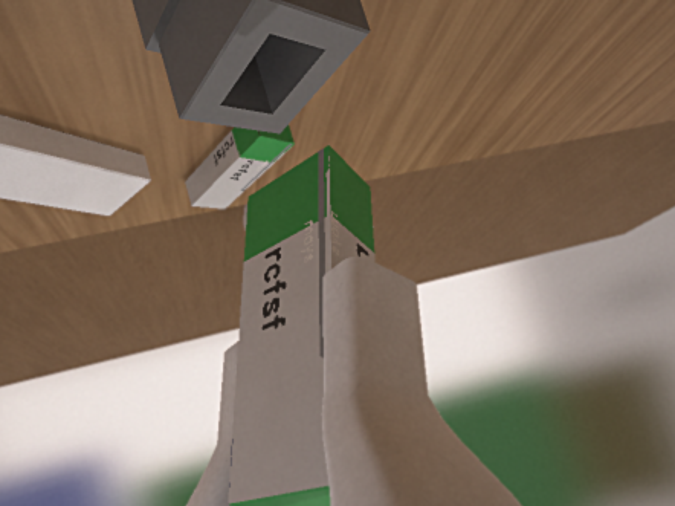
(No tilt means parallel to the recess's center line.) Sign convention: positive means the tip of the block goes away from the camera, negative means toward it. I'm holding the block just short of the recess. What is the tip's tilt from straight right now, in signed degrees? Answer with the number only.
21
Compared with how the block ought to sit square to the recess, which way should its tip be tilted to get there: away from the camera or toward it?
Toward it
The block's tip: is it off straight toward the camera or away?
Away, by 21°.
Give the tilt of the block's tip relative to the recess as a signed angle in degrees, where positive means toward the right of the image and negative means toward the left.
+13°
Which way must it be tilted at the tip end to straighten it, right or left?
left
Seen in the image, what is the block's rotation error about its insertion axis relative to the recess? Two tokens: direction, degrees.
clockwise 17
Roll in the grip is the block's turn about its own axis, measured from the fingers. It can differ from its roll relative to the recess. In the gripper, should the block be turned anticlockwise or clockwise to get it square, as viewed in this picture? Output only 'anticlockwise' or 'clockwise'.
anticlockwise
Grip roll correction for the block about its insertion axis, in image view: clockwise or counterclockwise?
counterclockwise
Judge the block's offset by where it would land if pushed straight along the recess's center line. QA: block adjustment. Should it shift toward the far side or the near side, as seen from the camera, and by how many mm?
Far side, 4.7 mm
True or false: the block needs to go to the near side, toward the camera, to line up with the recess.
False
